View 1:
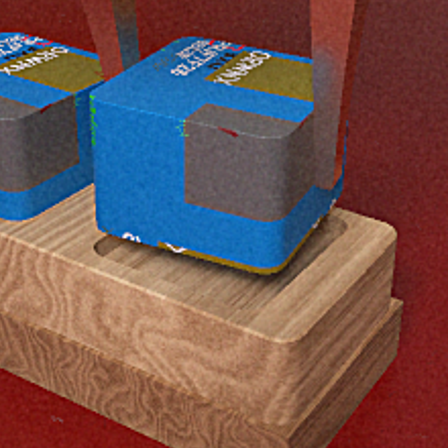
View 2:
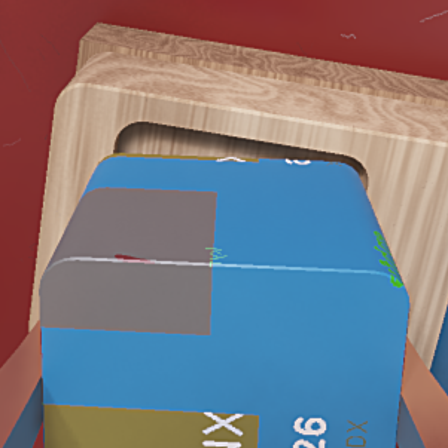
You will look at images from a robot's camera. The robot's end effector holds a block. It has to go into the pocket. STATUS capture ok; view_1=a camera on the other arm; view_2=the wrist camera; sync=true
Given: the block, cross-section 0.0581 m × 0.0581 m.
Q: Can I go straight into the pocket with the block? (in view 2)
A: No. Twist the block 8° clockwise, as seen from its rear end. Then slide it straight in.
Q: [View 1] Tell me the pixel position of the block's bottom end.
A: [225, 206]
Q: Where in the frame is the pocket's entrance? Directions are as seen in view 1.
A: [225, 235]
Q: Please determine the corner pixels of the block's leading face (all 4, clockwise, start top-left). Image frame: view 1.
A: [88, 229], [185, 149], [347, 186], [275, 279]
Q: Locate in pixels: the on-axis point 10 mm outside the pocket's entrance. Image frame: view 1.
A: [225, 207]
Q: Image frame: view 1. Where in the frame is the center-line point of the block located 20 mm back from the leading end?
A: [226, 147]
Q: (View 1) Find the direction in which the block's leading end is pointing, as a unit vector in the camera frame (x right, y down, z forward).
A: [-0.06, 0.89, 0.45]
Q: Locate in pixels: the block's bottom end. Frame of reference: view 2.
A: [223, 277]
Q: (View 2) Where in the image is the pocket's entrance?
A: [224, 253]
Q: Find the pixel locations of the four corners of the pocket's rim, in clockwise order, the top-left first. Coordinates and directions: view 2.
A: [118, 116], [374, 159], [323, 379], [86, 339]
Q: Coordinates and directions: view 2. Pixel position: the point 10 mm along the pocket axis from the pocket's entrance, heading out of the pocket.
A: [223, 278]
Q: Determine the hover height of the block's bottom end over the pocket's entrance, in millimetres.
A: 10.2
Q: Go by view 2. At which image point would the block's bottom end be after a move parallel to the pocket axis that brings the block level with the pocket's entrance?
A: [224, 252]
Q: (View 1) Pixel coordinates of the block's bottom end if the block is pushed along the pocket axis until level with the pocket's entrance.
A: [224, 235]
